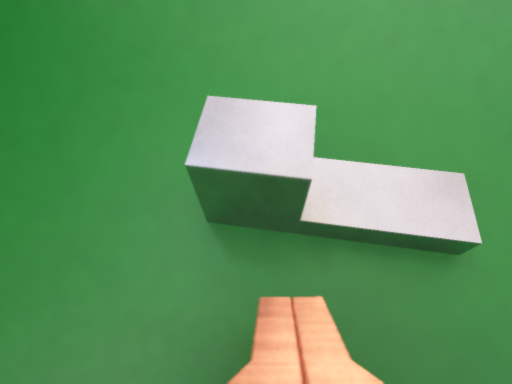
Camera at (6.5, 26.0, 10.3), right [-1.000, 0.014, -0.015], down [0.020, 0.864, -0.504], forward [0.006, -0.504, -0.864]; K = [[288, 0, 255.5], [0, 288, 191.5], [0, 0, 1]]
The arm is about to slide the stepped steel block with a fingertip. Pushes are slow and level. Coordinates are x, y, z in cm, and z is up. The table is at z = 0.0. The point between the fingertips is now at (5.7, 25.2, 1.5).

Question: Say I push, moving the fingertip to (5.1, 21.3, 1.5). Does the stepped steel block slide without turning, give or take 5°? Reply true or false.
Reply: true

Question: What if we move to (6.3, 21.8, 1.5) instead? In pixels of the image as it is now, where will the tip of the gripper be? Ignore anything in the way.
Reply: (265, 215)

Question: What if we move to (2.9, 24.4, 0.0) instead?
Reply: (367, 304)
